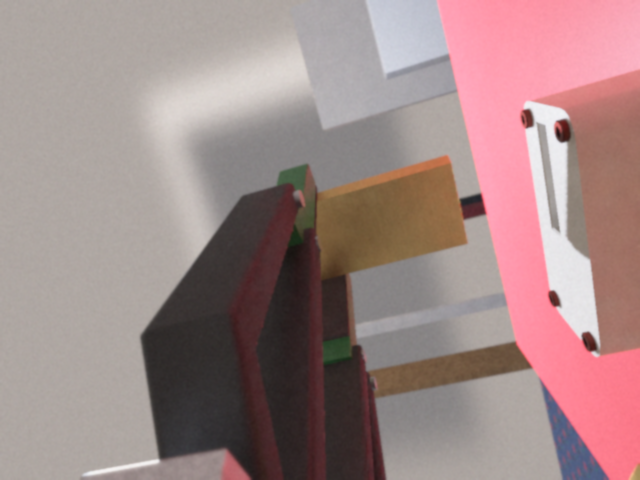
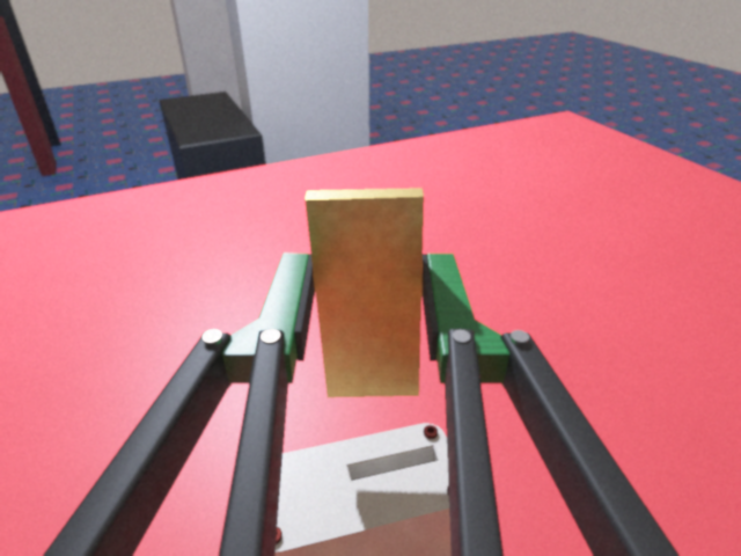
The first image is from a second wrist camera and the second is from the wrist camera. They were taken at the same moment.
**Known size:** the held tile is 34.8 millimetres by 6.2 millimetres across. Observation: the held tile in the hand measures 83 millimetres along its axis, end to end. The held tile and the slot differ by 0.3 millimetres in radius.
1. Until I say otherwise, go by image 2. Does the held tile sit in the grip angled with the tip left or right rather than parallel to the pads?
Right
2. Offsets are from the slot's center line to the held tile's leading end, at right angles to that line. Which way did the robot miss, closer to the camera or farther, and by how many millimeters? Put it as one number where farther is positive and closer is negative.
+13 mm
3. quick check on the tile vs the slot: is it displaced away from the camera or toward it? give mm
away from the camera, 13 mm
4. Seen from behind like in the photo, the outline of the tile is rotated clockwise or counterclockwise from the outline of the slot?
clockwise
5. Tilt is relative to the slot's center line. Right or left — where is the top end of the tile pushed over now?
It is pushed over to the left.
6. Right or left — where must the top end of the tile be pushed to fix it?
It must be pushed to the right.
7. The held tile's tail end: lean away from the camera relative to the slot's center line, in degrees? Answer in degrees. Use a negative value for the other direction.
1
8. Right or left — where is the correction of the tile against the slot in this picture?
Right
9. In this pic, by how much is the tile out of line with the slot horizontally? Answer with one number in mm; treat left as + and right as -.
+8 mm
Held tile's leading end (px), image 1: (458, 201)
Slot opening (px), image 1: (548, 180)
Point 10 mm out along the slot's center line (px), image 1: (515, 188)
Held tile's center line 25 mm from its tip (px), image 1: (389, 219)
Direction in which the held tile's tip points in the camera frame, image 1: [0.94, -0.26, -0.21]
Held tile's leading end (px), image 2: (373, 391)
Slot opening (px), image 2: (393, 462)
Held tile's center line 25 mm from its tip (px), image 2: (371, 341)
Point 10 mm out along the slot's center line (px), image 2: (394, 446)
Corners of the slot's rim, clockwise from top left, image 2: (347, 465), (433, 445), (439, 460), (351, 480)
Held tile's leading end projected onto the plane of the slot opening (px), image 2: (373, 434)
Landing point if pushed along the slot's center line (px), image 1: (533, 181)
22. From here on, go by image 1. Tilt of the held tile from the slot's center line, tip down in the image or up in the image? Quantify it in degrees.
1 deg up
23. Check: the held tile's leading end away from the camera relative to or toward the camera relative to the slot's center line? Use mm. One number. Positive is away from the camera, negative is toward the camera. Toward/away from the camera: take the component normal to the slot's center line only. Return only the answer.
15
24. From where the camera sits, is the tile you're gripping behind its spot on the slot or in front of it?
Behind
